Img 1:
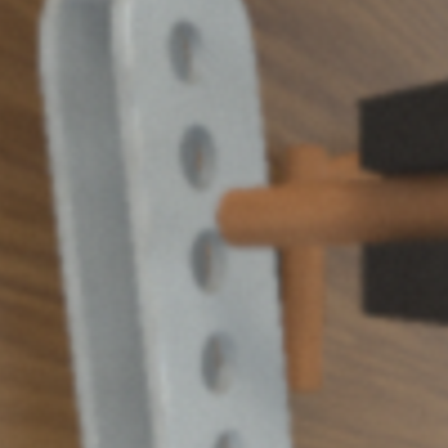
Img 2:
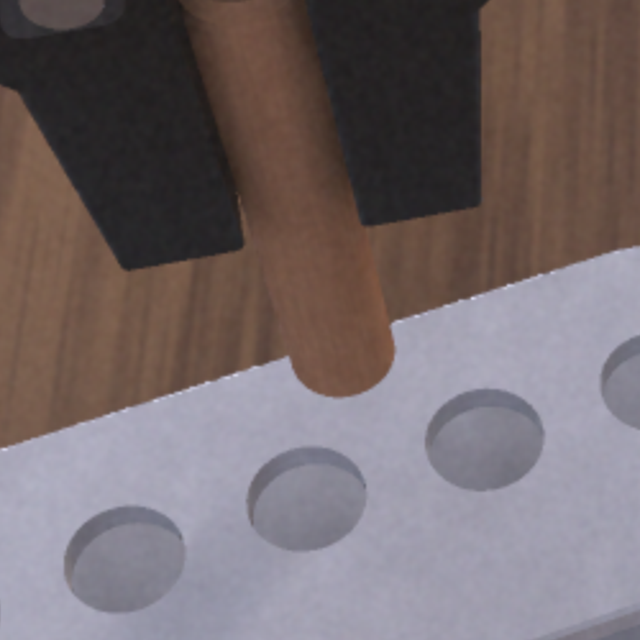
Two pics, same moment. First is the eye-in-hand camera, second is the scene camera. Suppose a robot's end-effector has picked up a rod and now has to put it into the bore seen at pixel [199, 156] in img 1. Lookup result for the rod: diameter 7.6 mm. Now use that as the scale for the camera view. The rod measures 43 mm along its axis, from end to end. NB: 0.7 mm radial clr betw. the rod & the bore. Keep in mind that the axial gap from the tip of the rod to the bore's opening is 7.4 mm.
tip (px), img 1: (228, 219)
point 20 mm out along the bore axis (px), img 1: (332, 144)
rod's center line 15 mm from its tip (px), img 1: (334, 213)
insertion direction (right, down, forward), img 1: [-0.78, 0.00, 0.62]
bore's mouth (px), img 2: (484, 439)
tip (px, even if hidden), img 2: (345, 360)
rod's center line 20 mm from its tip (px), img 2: (299, 197)
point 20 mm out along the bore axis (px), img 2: (454, 292)
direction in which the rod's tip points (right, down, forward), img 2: [0.01, 0.48, 0.88]
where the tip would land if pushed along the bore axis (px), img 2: (359, 412)
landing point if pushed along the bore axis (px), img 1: (180, 221)
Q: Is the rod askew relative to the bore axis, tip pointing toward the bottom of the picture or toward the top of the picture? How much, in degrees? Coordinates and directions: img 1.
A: 0°
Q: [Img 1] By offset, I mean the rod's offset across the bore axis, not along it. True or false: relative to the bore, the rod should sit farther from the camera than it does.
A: True
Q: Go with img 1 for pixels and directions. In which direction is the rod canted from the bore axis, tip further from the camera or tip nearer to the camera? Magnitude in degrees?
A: further, 1°
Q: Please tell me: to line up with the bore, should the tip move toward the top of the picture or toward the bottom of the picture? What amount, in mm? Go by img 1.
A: up, 8.3 mm
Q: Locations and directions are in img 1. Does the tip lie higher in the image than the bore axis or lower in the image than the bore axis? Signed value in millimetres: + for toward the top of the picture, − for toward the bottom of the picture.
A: -8.3
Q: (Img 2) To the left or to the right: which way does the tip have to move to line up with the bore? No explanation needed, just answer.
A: right
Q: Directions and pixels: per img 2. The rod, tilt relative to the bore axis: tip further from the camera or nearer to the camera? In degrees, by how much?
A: nearer, 1°
